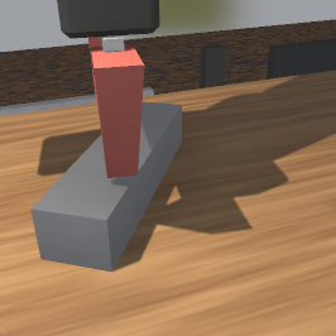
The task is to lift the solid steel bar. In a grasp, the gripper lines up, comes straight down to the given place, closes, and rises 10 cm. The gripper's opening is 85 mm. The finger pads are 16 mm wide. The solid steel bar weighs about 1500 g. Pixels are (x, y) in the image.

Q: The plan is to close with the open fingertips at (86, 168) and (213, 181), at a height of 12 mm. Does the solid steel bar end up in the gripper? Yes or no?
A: Yes
